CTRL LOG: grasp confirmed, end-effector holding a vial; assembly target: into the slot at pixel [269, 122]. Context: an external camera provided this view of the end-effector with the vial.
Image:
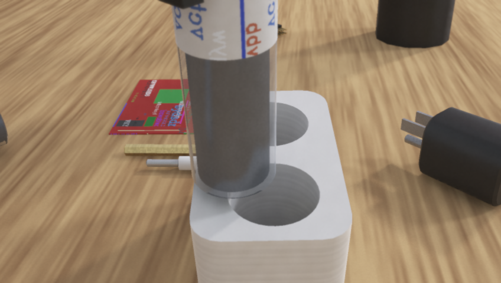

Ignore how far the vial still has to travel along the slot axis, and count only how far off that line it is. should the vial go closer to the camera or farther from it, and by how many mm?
farther from the camera, 34.0 mm
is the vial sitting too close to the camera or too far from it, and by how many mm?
too close to the camera, 34.0 mm
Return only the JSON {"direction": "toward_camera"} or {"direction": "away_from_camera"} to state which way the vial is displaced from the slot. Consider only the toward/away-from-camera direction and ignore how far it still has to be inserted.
{"direction": "toward_camera"}
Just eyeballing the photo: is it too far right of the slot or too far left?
It's too far left.
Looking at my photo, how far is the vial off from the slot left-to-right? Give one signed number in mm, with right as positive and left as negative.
-13.6 mm
